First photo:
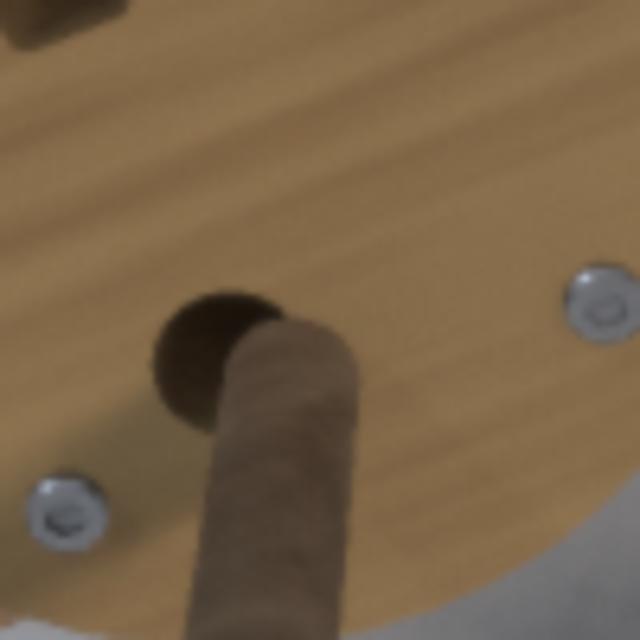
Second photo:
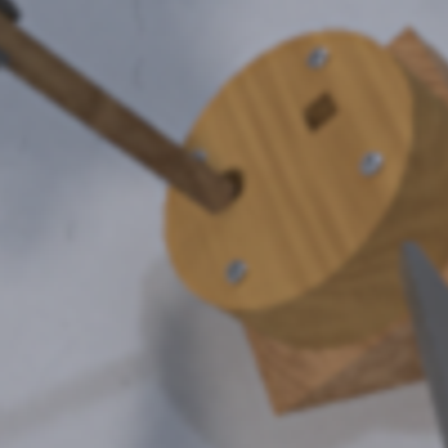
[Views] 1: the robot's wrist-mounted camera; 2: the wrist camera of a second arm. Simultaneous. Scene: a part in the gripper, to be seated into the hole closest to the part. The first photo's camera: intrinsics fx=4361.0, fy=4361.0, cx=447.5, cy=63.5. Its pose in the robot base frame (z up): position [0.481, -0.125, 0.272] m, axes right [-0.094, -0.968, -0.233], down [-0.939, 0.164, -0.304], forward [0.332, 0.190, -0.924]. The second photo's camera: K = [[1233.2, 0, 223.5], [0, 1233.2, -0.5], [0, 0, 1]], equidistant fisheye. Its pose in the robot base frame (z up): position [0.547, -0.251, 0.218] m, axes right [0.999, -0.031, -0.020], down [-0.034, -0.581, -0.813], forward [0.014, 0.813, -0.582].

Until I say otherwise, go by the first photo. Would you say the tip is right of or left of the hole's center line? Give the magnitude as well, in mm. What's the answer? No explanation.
Right, 3.7 mm
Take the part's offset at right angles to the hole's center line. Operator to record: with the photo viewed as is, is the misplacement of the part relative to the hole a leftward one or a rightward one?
Rightward
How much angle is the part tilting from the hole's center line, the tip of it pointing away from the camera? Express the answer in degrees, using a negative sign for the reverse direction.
-0.1
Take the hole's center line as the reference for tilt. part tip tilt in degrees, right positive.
1.7
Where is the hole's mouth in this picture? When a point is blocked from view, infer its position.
[231, 365]
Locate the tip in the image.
[293, 373]
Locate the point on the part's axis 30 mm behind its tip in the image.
[265, 601]
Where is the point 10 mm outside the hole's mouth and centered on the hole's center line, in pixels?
[225, 434]
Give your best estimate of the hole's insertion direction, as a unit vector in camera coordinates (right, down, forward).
[-0.02, -0.33, 0.94]
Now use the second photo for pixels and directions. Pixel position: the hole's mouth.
[227, 187]
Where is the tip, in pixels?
[223, 199]
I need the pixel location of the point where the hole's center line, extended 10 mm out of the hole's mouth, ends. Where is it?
[197, 167]
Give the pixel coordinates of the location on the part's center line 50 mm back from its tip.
[56, 79]
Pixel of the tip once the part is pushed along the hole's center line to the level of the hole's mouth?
[227, 202]
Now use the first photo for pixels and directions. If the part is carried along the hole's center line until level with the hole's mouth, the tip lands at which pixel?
[293, 365]
